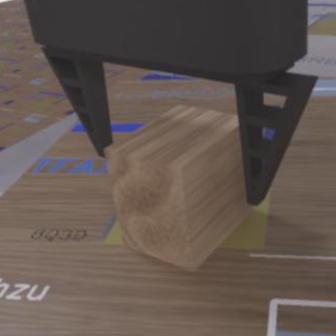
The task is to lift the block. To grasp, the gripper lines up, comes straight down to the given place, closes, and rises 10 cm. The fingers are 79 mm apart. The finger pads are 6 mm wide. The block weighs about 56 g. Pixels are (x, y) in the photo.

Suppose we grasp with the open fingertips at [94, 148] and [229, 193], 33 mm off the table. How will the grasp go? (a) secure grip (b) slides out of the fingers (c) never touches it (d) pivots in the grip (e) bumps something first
a
